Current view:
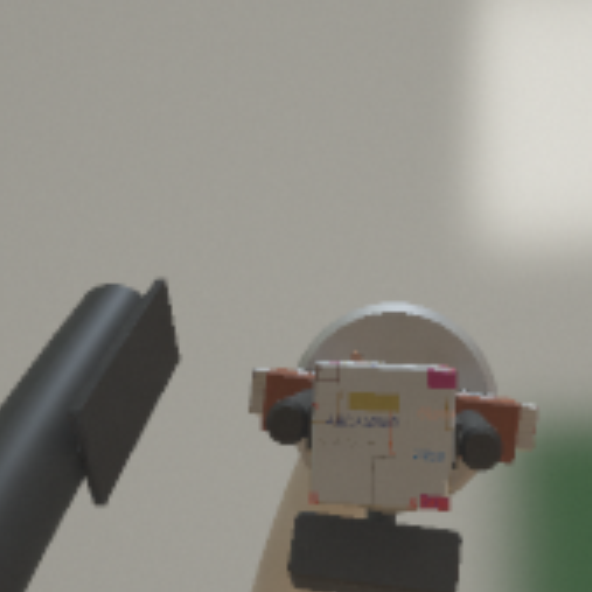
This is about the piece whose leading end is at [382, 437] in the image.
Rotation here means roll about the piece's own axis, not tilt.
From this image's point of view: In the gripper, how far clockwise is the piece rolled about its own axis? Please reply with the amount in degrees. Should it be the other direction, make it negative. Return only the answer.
-4
